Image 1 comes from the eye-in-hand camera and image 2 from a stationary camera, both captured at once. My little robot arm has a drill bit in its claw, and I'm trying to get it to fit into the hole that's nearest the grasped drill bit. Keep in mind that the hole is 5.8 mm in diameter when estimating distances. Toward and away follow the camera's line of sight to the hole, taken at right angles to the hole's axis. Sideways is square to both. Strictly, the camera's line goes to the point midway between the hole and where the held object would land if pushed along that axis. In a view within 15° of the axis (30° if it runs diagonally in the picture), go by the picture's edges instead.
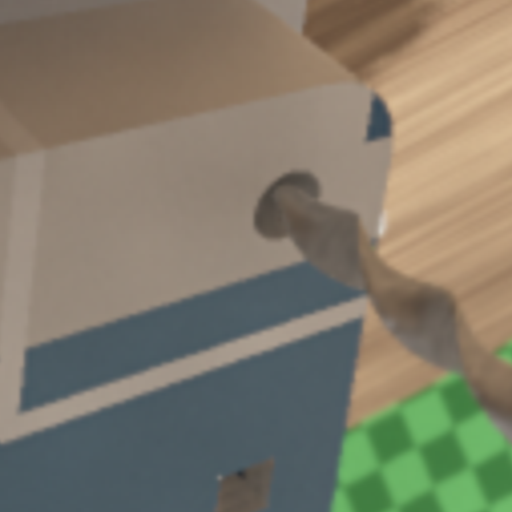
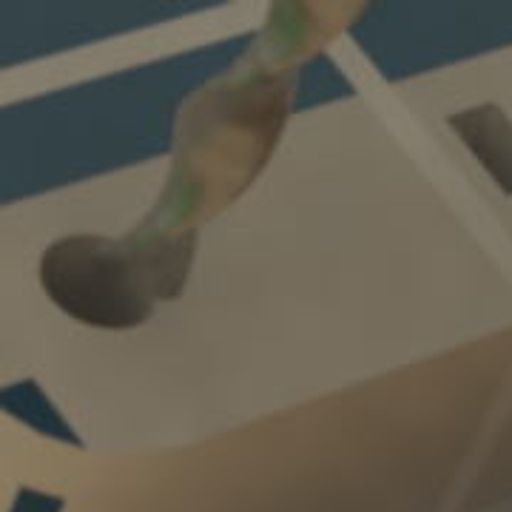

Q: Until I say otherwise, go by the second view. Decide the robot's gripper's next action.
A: Swing the drill bit's tail end 6 degrees left, pivoting on its leading end. Move the drill bit 1 mm left. Then slide it straight in.
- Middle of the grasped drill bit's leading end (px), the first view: (293, 202)
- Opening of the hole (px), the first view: (287, 205)
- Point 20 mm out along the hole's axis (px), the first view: (451, 352)
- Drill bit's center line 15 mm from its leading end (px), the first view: (406, 300)
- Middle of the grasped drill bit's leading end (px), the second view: (135, 275)
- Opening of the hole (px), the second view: (99, 281)
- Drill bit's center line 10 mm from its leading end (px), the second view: (218, 141)
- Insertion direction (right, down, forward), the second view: [-0.39, 0.58, 0.72]
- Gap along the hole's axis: 2 mm
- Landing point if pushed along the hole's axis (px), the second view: (126, 297)
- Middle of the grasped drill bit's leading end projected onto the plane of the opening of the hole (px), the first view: (282, 192)
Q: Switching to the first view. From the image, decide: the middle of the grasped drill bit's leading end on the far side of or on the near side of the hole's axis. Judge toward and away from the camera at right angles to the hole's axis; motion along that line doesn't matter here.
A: Near side
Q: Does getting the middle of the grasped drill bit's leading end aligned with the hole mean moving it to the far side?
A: Yes
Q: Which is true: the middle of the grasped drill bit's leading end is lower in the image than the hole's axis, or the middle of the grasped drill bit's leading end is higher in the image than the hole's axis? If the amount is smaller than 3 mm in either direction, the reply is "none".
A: none
